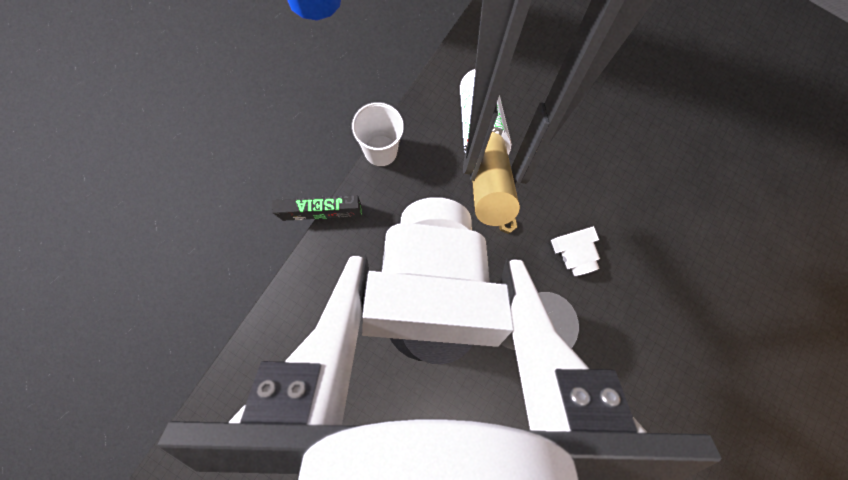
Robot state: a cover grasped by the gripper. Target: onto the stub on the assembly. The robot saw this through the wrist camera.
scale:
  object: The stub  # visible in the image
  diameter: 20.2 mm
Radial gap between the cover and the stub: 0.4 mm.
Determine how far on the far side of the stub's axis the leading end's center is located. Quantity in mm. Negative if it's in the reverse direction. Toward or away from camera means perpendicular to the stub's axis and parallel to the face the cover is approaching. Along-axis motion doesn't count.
-6.9
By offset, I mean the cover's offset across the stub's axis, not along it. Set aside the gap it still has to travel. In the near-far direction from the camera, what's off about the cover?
It's too near the camera.
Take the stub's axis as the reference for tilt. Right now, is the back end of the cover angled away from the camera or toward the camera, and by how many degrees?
Away from the camera, 10 degrees
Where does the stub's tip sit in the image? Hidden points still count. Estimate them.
(497, 209)
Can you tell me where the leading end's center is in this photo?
(436, 221)
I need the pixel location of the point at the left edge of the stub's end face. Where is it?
(475, 211)
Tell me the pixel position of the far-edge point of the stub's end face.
(496, 225)
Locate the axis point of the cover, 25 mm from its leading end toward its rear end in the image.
(435, 270)
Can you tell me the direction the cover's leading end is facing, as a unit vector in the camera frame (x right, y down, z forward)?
[0.02, -0.81, 0.59]
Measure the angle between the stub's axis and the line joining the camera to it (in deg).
40
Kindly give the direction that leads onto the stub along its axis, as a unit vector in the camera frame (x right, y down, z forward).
[0.05, -0.70, 0.72]
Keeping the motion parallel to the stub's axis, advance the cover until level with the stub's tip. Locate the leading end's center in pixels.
(436, 202)
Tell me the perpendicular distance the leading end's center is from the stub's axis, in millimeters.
28.1
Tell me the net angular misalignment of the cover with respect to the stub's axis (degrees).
10
